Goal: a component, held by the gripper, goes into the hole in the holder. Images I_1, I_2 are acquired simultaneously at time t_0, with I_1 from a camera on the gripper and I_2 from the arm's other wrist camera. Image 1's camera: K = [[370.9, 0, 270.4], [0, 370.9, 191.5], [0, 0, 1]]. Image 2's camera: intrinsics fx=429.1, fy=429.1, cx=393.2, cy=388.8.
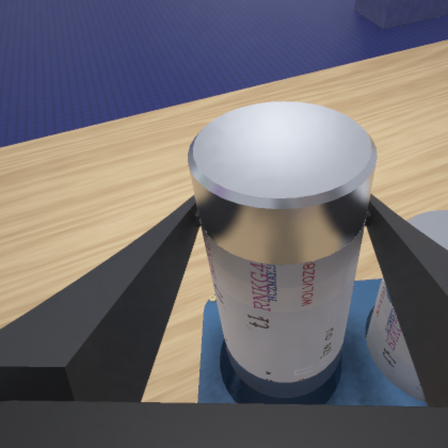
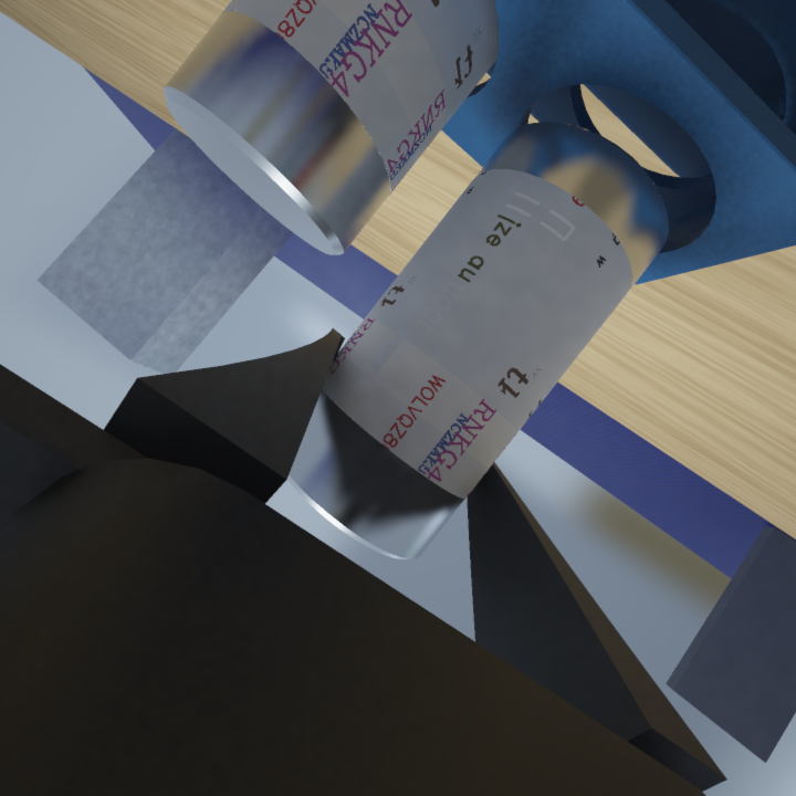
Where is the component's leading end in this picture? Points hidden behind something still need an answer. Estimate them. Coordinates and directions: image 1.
[284, 339]
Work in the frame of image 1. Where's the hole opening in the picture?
[280, 354]
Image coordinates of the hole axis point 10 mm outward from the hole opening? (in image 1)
[280, 344]
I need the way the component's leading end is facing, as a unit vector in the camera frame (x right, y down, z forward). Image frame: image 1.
[0.03, 0.77, 0.64]
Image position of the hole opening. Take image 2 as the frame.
[604, 181]
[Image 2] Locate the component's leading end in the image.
[578, 198]
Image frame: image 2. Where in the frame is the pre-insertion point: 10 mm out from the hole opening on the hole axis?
[584, 206]
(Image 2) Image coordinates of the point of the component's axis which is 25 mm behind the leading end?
[530, 258]
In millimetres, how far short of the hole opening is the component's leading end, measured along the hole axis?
6 mm
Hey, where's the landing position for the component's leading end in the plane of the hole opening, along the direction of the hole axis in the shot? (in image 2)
[590, 183]
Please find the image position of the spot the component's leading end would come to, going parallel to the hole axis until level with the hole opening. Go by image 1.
[283, 345]
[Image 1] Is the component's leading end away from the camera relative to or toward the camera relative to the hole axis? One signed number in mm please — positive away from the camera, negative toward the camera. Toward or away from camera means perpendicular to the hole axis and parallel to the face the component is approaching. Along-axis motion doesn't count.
5
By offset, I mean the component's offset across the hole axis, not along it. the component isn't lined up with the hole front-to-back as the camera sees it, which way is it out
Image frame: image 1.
back, away from the camera
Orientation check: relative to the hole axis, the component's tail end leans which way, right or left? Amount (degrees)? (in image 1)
0°
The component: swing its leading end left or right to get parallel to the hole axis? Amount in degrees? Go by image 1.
0°
